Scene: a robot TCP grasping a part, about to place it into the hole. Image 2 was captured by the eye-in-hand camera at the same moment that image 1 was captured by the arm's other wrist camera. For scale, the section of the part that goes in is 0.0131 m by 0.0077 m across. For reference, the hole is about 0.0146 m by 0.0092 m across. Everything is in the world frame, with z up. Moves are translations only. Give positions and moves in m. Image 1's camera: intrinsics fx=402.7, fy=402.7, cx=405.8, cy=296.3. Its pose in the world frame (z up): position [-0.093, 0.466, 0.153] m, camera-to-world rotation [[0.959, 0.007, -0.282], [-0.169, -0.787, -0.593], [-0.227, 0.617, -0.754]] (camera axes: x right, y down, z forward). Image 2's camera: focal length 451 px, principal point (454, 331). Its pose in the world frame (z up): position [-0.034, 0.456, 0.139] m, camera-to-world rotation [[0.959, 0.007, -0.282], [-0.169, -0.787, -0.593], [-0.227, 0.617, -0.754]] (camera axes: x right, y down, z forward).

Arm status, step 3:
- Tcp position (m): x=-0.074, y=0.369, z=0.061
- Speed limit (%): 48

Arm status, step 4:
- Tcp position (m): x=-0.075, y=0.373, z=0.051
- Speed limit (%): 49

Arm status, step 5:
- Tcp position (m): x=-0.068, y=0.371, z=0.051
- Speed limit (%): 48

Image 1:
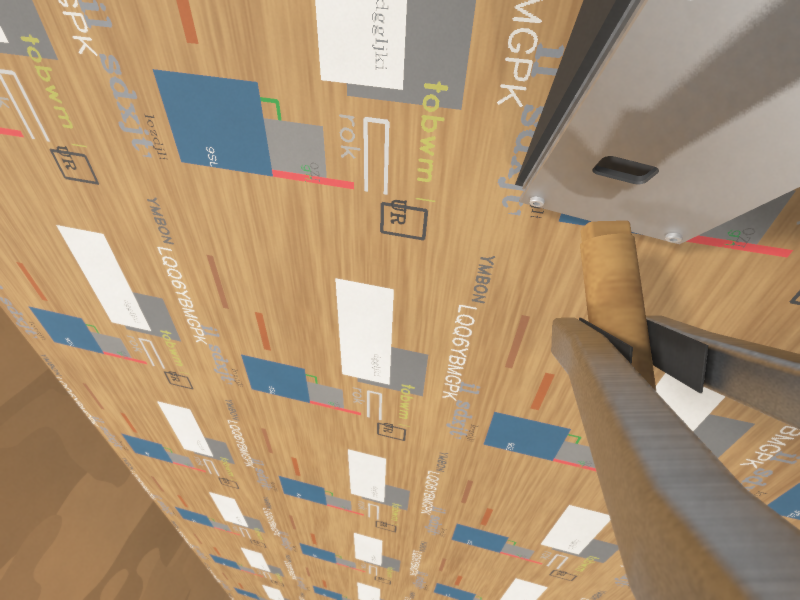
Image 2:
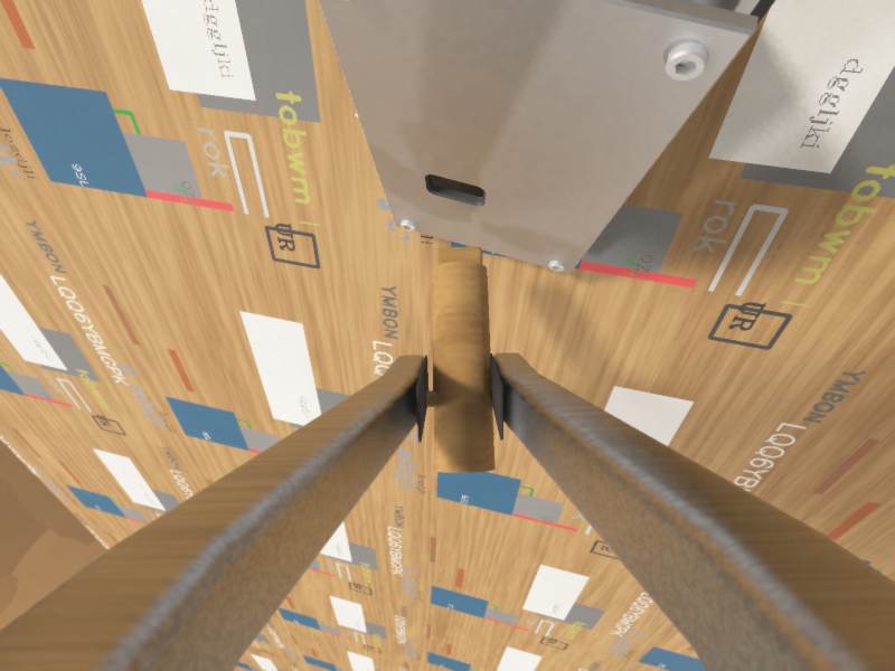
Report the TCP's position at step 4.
x=-0.075, y=0.373, z=0.051
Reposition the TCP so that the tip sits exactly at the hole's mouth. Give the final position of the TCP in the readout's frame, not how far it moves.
x=-0.065, y=0.390, z=0.053
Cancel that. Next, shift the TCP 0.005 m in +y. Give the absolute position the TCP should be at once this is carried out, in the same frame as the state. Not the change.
x=-0.068, y=0.376, z=0.051
